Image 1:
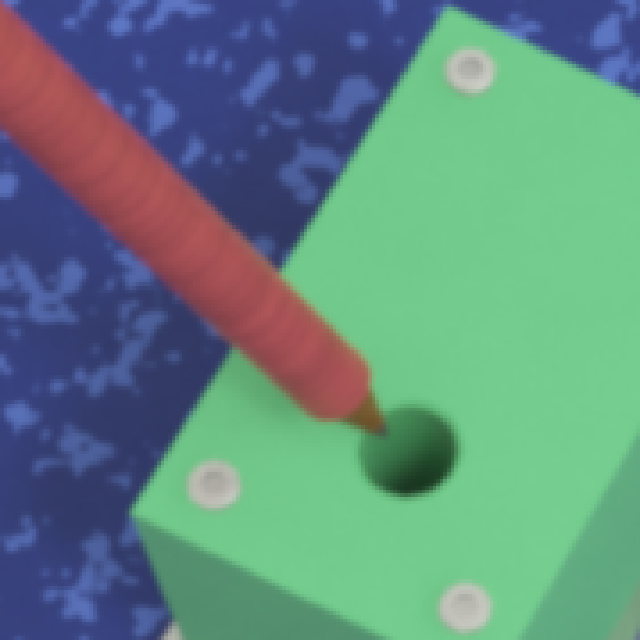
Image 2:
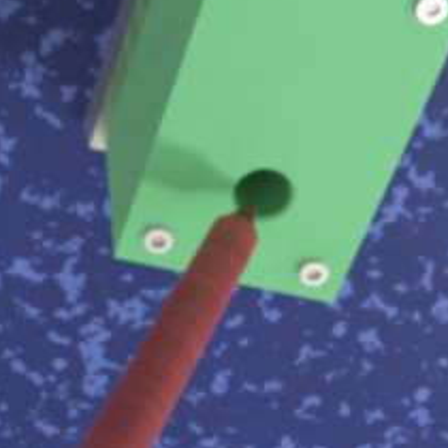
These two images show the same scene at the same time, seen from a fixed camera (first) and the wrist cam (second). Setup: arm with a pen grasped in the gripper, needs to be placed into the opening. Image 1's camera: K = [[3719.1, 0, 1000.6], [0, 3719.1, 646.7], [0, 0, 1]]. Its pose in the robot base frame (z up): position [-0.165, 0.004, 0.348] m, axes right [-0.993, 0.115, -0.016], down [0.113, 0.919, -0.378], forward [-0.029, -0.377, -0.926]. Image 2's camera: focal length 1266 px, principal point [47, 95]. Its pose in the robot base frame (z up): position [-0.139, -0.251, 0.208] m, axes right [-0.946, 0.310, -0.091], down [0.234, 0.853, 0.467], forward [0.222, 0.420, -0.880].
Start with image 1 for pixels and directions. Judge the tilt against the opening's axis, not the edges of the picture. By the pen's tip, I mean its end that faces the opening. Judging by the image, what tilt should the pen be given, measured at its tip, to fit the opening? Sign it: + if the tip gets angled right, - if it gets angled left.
-21°
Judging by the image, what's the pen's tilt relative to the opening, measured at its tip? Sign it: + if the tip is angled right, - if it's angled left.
21°
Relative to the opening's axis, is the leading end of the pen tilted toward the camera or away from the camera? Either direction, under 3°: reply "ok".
Toward
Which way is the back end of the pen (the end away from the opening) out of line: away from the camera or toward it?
Away from the camera
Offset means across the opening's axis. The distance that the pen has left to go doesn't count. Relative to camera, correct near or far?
Near
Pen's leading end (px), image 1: [385, 433]
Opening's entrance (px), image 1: [407, 448]
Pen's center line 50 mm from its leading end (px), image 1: [84, 145]
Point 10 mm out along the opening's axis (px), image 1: [397, 404]
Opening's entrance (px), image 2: [262, 195]
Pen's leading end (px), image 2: [252, 203]
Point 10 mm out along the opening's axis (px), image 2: [272, 233]
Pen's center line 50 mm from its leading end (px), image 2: [135, 412]
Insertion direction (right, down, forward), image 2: [0.00, -0.49, 0.87]
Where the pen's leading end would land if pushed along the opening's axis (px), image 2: [250, 194]
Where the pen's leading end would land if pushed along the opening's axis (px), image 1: [387, 443]
